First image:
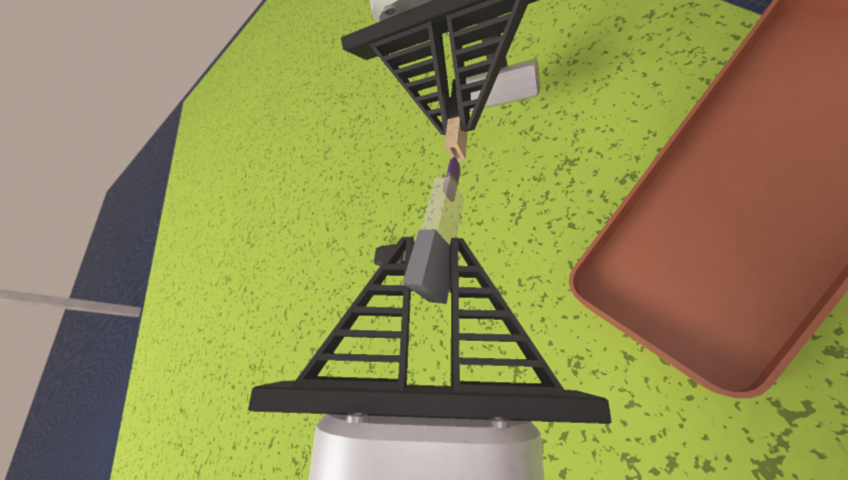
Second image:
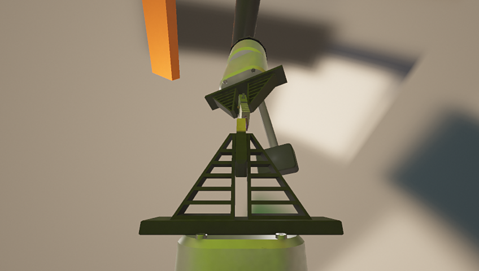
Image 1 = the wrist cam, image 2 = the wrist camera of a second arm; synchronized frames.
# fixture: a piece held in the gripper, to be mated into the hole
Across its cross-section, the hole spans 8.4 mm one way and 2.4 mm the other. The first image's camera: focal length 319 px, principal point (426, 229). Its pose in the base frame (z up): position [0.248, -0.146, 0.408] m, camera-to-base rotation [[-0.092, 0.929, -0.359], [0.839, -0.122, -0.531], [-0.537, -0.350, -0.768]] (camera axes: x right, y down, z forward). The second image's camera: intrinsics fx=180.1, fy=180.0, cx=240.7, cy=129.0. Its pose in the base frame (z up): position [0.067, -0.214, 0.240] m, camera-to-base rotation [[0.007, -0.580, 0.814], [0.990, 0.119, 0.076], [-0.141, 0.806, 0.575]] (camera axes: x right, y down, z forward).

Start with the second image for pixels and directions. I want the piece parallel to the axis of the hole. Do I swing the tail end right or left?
right

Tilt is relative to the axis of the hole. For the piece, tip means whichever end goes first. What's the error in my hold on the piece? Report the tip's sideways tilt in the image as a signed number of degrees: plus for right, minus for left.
4°

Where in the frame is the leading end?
(247, 127)

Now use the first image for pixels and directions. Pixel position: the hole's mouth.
(455, 153)

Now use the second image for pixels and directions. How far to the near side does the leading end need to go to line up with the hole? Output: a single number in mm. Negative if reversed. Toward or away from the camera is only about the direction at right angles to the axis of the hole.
8.3

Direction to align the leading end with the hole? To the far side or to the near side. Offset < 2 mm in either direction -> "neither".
near side

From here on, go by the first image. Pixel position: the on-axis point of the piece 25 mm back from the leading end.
(444, 214)

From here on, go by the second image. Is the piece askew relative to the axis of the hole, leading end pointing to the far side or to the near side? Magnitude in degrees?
5 degrees to the near side

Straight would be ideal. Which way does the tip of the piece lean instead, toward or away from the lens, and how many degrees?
Toward the lens, 5°

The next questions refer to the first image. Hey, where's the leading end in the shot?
(456, 161)

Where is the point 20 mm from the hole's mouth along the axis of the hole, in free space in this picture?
(451, 192)

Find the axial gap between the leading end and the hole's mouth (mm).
10.9

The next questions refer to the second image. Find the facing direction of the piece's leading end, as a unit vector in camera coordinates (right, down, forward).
[0.07, 0.46, -0.89]

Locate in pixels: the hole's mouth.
(241, 125)

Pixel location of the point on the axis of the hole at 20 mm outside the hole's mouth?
(241, 112)

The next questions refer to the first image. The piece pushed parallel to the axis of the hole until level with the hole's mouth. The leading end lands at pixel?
(458, 139)

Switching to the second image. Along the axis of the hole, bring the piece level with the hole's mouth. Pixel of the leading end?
(247, 136)

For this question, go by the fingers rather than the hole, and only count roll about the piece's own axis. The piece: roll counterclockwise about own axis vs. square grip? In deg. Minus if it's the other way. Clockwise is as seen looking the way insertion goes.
27

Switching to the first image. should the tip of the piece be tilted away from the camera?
no

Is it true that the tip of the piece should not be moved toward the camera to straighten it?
No
